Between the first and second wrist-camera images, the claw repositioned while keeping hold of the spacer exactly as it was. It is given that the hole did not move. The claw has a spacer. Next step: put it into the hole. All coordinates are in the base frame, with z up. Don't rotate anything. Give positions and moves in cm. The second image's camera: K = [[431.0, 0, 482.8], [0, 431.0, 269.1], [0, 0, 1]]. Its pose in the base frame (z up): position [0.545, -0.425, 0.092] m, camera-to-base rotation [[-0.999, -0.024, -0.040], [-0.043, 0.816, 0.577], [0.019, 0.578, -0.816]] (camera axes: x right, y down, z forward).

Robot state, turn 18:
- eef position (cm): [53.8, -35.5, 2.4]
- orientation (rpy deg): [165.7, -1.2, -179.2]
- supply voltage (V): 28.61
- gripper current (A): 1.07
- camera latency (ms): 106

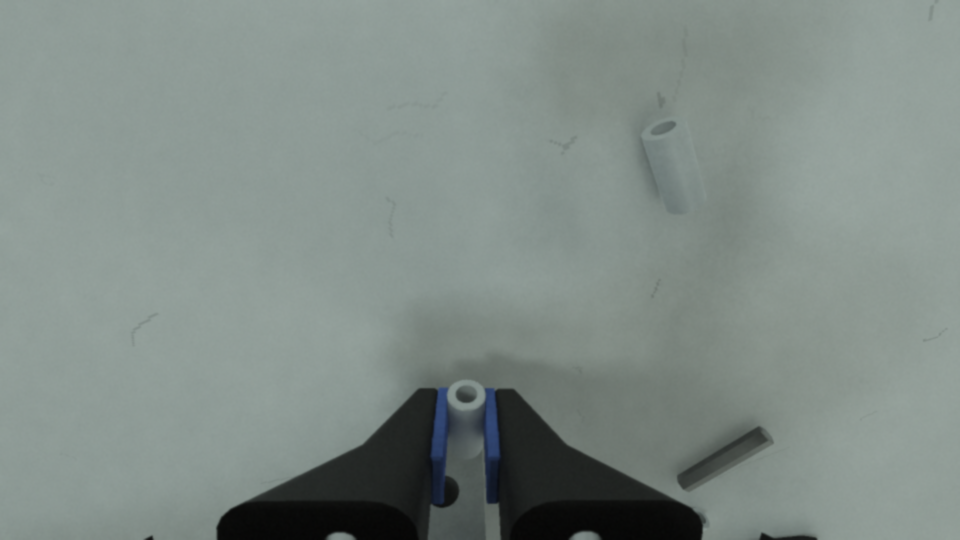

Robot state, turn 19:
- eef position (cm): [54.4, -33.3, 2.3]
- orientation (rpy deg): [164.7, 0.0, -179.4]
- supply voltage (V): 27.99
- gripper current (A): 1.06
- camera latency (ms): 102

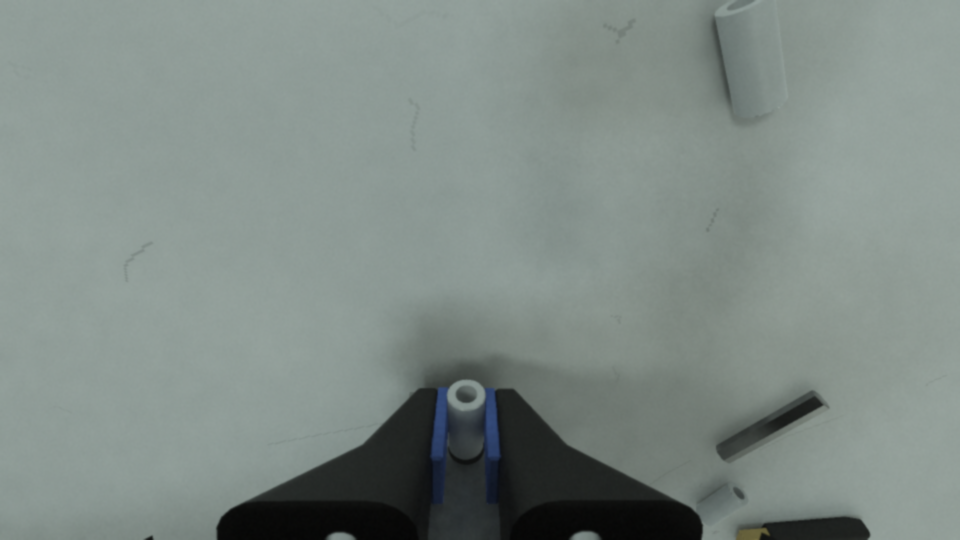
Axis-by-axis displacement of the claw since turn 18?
[0.6, 2.2, -0.1]
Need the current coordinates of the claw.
[54.4, -33.3, 2.3]
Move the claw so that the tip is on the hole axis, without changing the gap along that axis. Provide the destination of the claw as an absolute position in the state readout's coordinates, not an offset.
[54.4, -33.3, 2.3]
